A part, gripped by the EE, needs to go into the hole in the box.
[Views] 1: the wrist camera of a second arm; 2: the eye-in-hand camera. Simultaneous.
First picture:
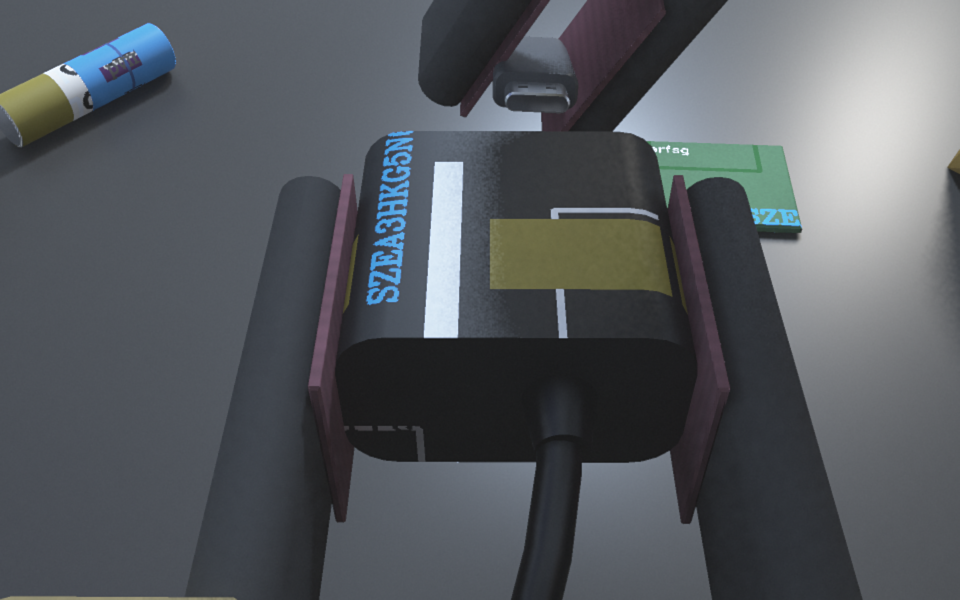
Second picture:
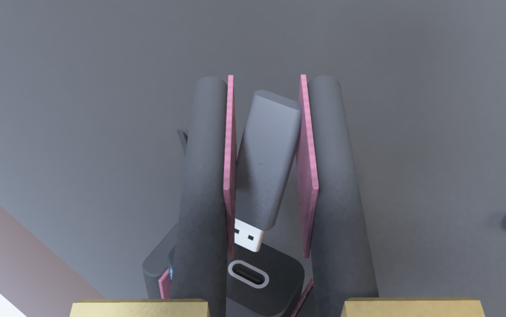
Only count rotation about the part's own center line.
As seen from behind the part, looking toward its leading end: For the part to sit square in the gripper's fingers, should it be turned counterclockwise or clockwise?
Counterclockwise
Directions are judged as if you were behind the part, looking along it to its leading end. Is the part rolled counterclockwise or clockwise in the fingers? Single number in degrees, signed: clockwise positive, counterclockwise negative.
25
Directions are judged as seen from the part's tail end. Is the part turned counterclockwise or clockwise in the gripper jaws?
Clockwise
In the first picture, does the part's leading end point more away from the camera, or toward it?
Toward
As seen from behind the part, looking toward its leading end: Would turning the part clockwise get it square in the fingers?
No
